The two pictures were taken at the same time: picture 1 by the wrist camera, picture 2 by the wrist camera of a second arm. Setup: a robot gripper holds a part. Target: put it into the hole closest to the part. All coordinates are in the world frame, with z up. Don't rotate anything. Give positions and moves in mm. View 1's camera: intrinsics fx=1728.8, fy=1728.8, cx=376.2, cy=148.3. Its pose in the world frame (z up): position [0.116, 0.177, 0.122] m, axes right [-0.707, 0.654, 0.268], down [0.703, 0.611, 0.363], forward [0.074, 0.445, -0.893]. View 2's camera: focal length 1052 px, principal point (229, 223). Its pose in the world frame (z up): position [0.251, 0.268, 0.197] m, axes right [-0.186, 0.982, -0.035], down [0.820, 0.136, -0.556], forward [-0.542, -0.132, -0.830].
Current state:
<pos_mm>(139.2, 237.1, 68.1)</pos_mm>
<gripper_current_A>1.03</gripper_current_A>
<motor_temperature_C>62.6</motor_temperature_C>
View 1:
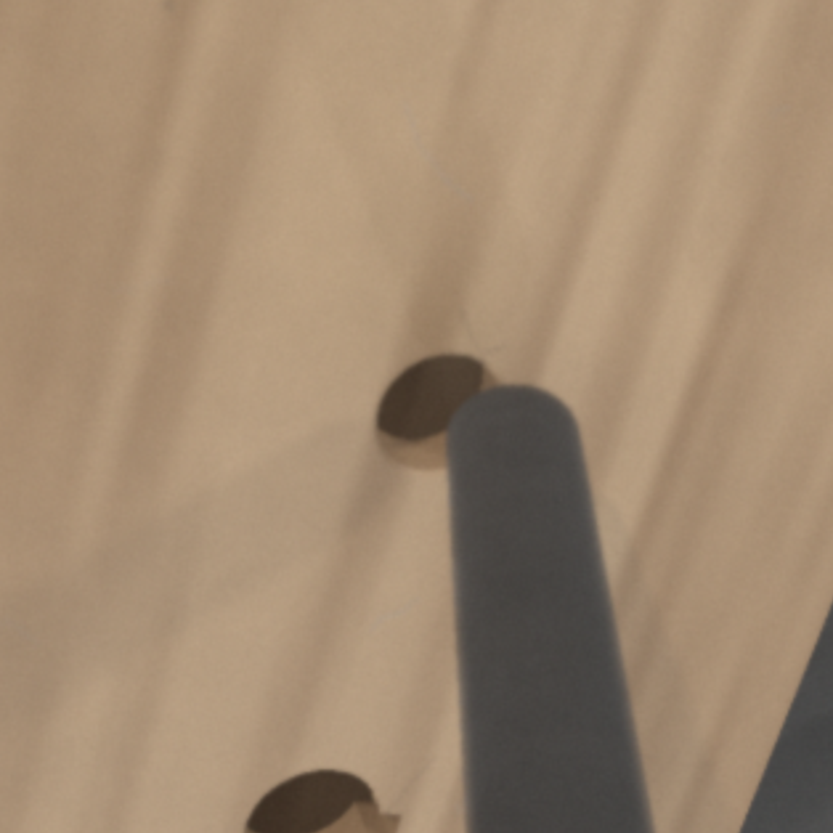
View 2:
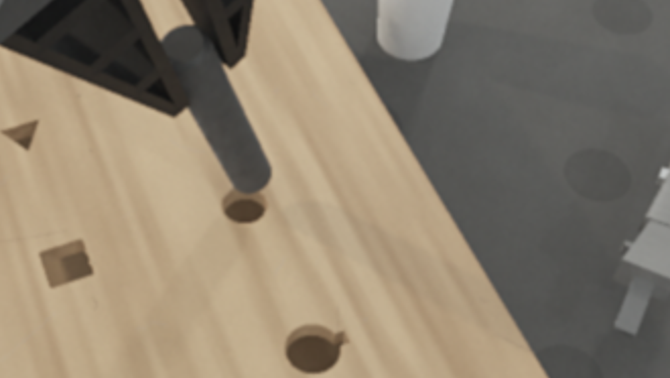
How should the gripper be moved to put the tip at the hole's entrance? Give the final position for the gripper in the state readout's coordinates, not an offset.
(142.3, 236.1, 62.4)
